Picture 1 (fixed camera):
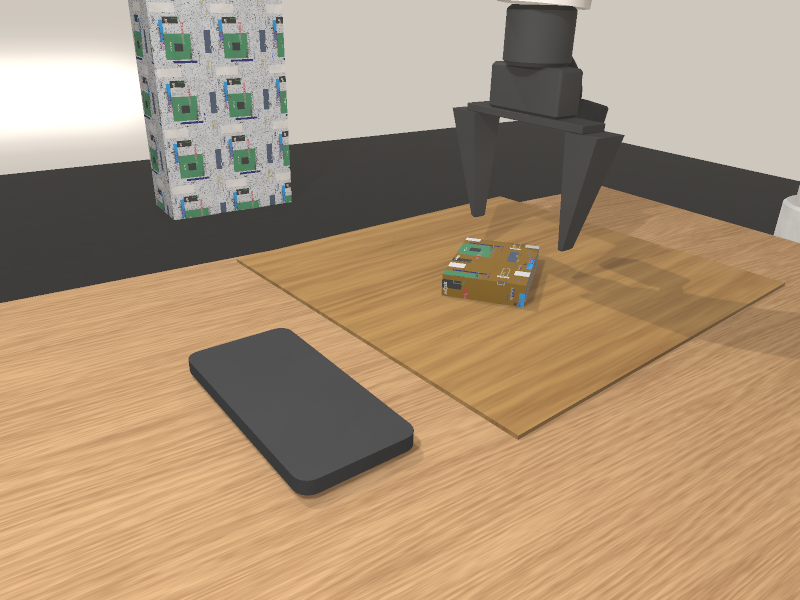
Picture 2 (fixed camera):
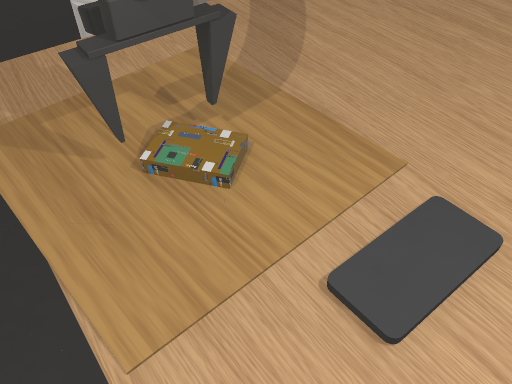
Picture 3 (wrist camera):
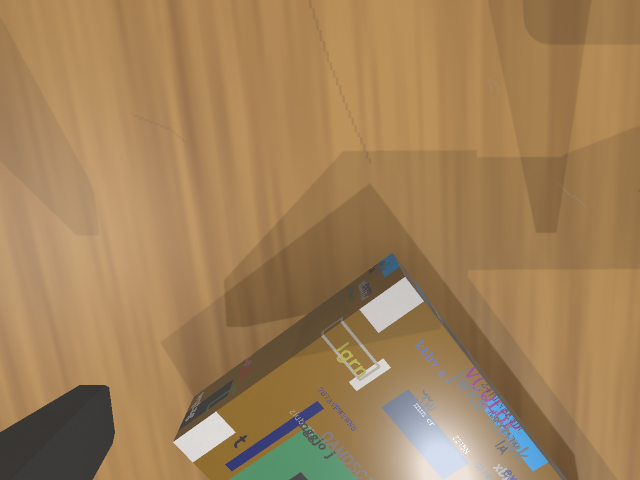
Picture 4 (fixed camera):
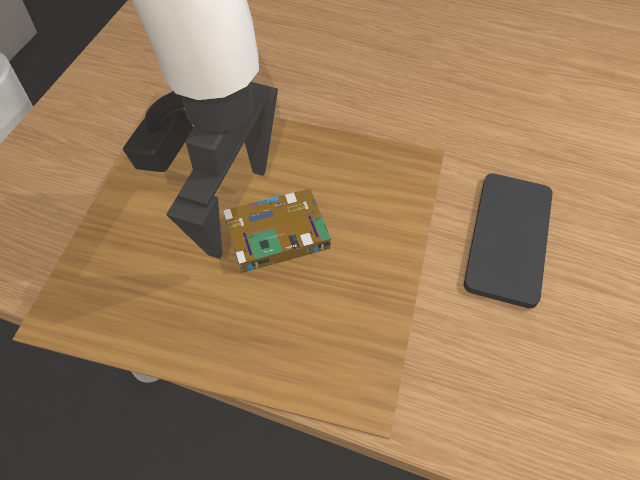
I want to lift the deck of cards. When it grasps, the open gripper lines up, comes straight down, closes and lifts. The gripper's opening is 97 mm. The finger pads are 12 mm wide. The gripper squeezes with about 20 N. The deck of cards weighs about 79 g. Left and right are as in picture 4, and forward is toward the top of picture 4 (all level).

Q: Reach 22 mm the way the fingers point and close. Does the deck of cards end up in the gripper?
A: No.
